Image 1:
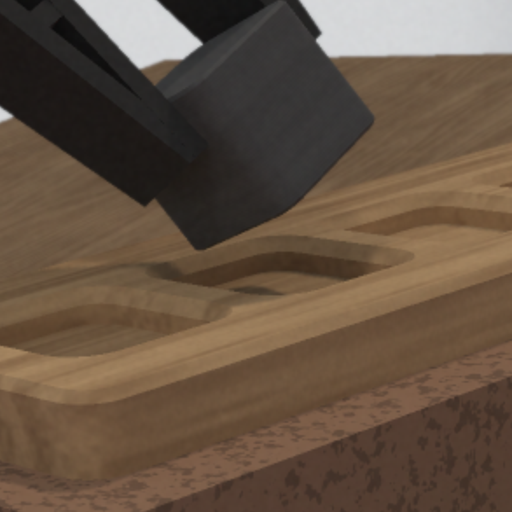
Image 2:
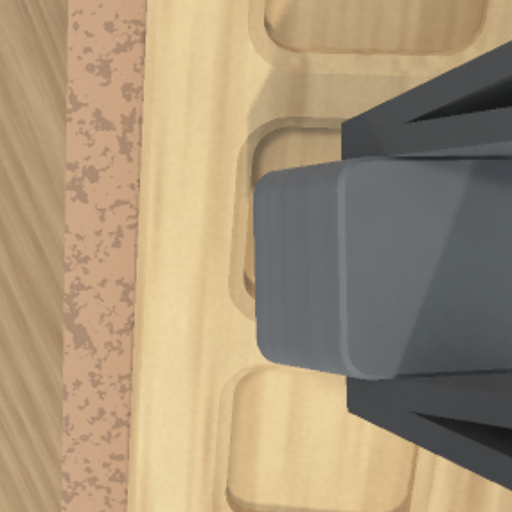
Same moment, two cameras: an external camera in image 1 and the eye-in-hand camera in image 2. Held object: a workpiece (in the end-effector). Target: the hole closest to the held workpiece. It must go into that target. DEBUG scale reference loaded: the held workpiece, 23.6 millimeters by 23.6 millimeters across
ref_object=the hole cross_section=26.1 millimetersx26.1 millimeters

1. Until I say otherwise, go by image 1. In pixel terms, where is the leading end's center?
[286, 186]
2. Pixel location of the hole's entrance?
[279, 263]
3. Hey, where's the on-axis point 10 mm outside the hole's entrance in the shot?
[274, 192]
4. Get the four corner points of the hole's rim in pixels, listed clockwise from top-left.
[146, 271], [275, 235], [414, 255], [283, 294]
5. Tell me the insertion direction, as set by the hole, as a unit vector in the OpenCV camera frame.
[0.09, 0.98, 0.16]
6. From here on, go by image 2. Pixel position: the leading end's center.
[341, 265]
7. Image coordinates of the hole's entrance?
[350, 229]
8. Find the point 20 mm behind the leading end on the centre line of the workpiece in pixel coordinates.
[437, 266]
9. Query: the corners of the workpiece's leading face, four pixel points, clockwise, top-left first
[254, 175], [422, 172], [426, 352], [258, 360]
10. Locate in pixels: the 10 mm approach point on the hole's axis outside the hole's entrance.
[358, 260]
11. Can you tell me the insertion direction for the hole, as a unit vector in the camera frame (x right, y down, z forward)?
[0.20, -0.41, 0.89]
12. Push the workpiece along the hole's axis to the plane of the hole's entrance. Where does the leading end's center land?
[334, 230]
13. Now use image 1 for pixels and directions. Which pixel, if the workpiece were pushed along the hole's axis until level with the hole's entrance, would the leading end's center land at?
[291, 264]
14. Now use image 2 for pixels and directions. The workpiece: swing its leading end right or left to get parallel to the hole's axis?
right
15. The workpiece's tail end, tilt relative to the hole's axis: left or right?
right
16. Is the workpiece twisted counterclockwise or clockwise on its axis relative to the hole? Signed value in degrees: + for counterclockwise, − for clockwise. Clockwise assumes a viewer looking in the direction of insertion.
0
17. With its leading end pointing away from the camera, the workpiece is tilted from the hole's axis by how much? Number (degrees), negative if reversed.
18
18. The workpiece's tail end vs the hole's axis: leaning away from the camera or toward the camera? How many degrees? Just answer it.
toward, 18°
